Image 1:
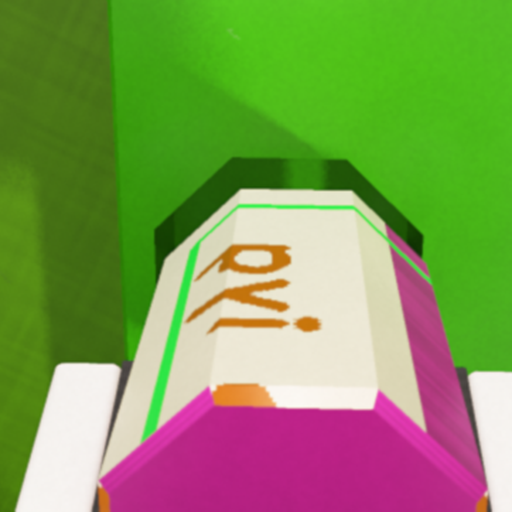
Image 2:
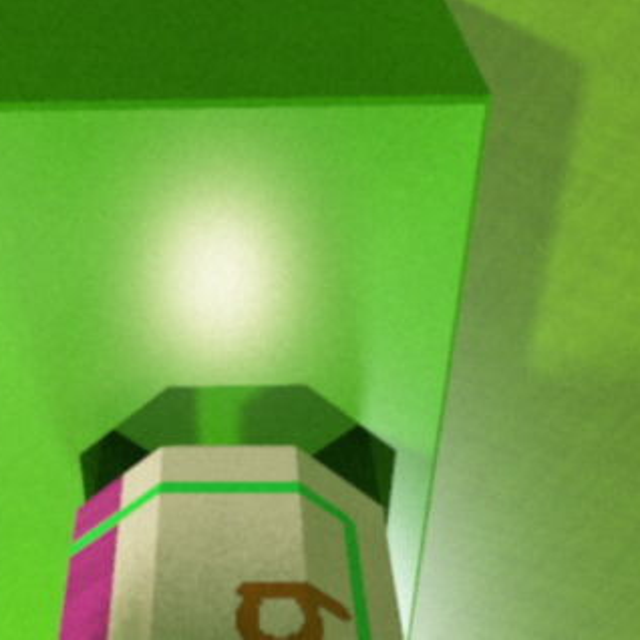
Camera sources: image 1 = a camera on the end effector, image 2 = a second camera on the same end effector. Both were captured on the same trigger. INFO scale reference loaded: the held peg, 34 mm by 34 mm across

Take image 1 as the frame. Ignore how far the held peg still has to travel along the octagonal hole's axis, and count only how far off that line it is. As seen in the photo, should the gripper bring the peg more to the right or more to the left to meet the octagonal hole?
It should bring it more to the left.
